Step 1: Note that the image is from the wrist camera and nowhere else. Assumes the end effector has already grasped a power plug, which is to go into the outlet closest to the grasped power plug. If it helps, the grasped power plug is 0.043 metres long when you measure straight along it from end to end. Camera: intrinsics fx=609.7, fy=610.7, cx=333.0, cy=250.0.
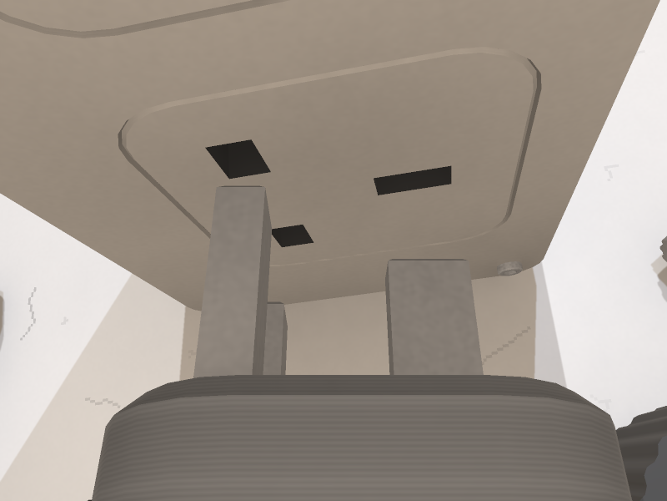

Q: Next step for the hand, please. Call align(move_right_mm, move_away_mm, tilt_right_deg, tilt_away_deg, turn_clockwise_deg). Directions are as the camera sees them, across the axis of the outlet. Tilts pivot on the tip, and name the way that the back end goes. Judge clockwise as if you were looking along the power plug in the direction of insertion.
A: align(0.5, 4.9, 4, 11, -11)
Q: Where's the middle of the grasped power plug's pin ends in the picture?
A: [352, 266]
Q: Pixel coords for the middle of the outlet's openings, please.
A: [348, 191]
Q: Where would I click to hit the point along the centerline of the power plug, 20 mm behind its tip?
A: [355, 470]
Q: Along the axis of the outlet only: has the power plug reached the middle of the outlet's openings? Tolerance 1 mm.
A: no
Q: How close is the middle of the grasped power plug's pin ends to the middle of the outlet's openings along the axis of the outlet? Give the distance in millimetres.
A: 11 mm
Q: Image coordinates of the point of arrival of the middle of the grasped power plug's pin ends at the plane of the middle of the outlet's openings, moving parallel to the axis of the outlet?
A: [342, 172]
